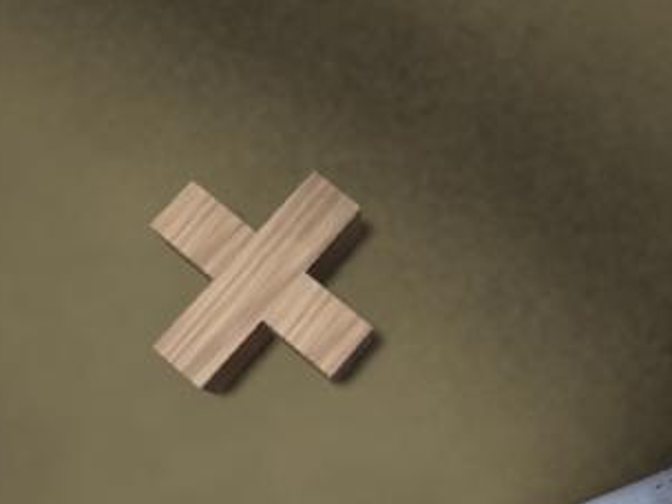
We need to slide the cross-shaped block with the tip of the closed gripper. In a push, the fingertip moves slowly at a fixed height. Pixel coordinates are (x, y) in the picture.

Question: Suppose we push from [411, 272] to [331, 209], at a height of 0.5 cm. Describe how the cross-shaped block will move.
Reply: It slides, and turns counterclockwise by about 20° (seen from above).
